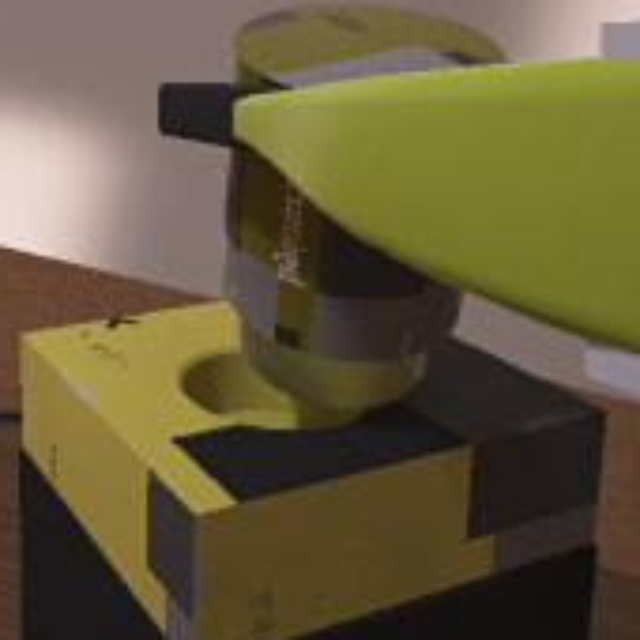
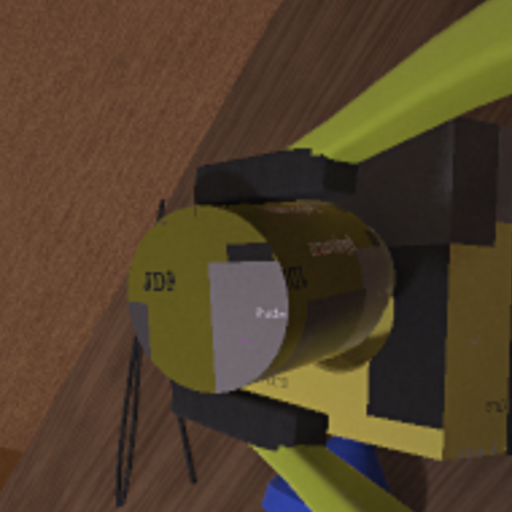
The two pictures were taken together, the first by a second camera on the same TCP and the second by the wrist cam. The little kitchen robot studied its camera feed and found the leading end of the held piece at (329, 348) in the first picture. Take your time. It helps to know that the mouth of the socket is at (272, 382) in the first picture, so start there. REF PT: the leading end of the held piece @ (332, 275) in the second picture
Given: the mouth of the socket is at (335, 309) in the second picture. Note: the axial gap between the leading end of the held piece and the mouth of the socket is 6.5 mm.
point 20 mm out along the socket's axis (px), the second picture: (279, 307)
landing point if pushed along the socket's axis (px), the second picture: (350, 276)
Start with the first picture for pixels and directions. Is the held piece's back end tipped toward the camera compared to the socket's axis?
yes
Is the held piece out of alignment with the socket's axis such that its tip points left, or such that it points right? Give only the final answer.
left
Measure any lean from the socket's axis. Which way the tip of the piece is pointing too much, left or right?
It points too much to the left.
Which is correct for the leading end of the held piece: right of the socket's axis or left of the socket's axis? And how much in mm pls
right, 9.3 mm
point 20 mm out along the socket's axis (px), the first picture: (276, 273)
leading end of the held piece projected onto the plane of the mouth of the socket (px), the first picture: (328, 383)
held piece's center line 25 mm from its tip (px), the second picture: (280, 285)
